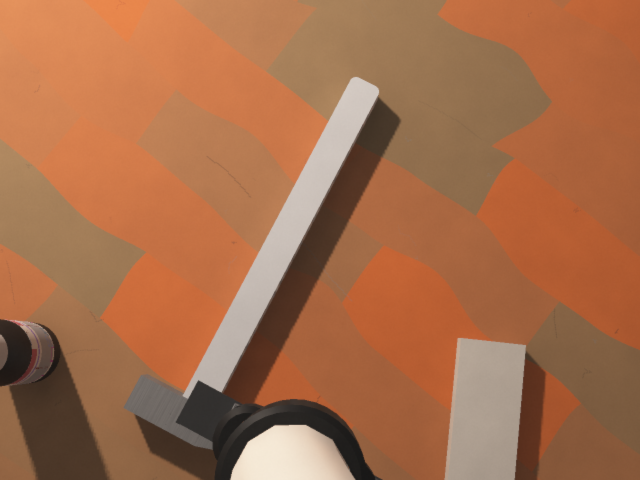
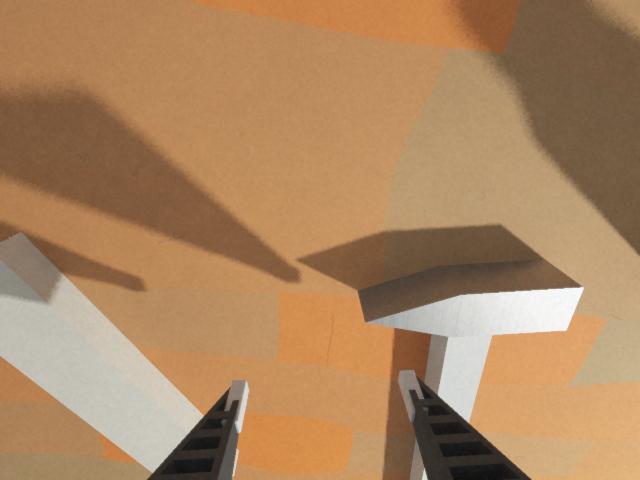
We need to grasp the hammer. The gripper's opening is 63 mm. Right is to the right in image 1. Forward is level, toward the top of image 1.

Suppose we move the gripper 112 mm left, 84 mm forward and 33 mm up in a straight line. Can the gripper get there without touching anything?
Yes
